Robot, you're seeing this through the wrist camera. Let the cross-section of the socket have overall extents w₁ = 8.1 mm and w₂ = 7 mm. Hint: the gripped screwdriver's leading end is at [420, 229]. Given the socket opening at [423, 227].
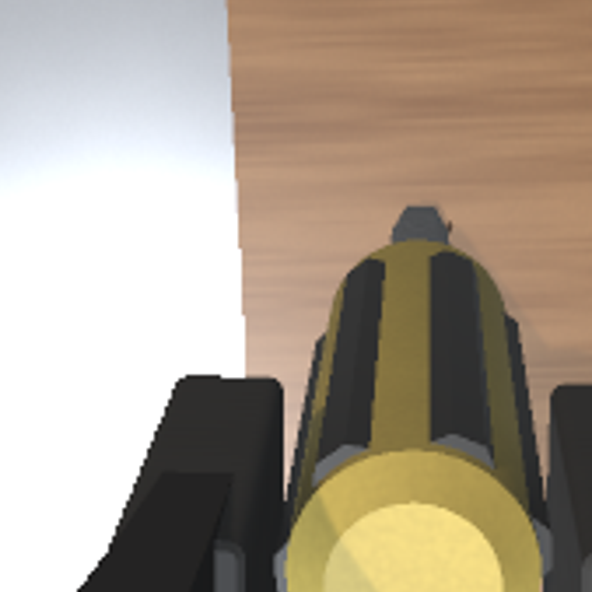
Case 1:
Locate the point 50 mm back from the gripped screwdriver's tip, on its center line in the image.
[418, 335]
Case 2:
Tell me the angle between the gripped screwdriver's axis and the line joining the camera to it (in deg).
13°
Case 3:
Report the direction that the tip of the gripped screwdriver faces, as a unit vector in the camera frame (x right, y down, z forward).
[0.03, -0.21, 0.98]
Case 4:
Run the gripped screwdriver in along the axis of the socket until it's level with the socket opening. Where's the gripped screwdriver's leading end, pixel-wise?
[422, 210]
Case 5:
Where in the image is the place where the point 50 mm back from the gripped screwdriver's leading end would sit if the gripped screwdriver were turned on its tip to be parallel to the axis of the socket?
[408, 348]
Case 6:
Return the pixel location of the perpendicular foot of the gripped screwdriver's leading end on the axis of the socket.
[421, 246]
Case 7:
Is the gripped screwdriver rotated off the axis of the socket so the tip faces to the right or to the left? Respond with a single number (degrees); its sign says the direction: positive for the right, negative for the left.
-1
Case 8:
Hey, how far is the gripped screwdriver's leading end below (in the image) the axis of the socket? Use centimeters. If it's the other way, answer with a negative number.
-0.23
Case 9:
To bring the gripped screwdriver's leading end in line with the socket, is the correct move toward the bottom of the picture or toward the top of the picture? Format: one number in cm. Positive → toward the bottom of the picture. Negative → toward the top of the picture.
0.23
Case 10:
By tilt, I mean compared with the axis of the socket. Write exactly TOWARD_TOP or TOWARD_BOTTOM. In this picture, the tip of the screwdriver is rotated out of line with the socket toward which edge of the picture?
TOWARD_BOTTOM
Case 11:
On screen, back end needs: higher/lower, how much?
Lower, 2°
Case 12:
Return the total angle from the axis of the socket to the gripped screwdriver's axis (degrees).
2°
